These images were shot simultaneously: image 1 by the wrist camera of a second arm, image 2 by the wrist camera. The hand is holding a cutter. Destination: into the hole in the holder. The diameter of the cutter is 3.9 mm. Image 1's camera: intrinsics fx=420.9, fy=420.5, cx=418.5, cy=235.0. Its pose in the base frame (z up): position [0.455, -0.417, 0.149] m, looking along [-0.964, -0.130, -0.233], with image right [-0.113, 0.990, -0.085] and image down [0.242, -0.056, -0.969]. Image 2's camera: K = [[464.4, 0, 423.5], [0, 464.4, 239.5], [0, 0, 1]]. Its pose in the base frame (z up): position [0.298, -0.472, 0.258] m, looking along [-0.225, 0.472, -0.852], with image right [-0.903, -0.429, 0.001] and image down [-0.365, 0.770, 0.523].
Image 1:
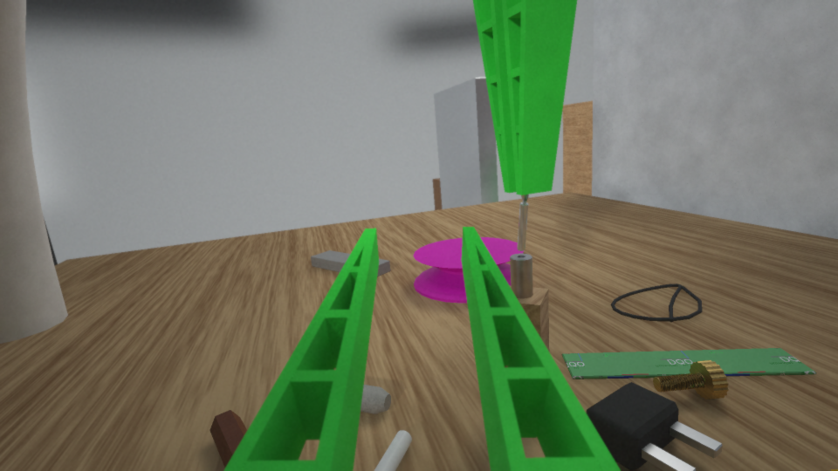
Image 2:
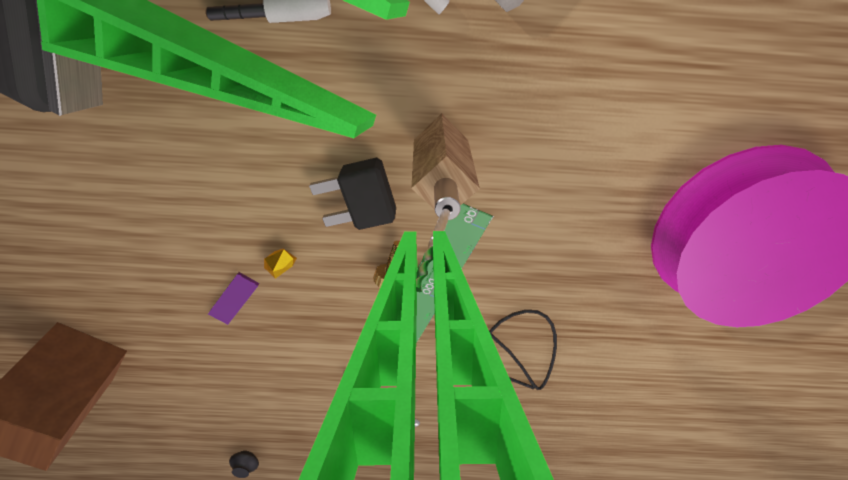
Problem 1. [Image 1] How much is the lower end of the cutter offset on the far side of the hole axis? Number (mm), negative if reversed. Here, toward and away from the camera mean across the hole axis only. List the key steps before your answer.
Image 1: leading end at [521, 249], hole at [520, 256]
Image 2: leading end at [445, 212], hole at [447, 209]
Let g be the gap along the axis, d the offset away from image 1's camera, and s the offset to the right in image 1
s ≈ 0.1 mm
In image 1 it looks 3.3 mm out along the axis: 0.96 g + 0.29 d = 3.3
In image 2 it looks -0.8 mm across the axis (right is positive): 0.79 d - 0.62 s = -0.8
Solving: g = 3.7 mm, d = -0.9 mm
Final answer: -0.9
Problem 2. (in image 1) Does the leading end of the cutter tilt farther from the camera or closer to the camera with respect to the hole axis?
Farther
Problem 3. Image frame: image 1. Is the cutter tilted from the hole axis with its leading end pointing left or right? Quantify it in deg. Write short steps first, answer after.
Leading end at [521, 249]
20 mm back along its center line: [523, 212]
If it were straight, that would be at [519, 209]
The difference has a component of 3.6 px right
At about 2.16 px/mm, that's 3.6 / 2.16 = 1.7 mm
Its tail end leans asin(1.7 / 20) = 5° that way, so its leading end points left
Final answer: Left, 5°
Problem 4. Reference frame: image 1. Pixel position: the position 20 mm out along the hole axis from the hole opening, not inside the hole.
[519, 217]
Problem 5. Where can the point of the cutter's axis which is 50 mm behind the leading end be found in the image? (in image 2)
[419, 280]
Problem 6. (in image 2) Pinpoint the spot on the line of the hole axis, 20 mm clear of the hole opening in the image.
[449, 233]
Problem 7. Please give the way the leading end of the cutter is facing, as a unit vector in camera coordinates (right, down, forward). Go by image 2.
[0.21, -0.49, 0.85]
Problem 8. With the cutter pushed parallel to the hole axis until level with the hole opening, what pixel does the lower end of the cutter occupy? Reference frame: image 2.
[445, 208]
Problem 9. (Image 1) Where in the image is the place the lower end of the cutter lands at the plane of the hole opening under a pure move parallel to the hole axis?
[521, 256]
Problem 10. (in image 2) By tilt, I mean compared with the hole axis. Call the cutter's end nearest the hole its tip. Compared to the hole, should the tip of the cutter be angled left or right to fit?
Left.
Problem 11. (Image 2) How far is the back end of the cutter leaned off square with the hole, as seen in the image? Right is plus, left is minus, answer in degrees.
-12°
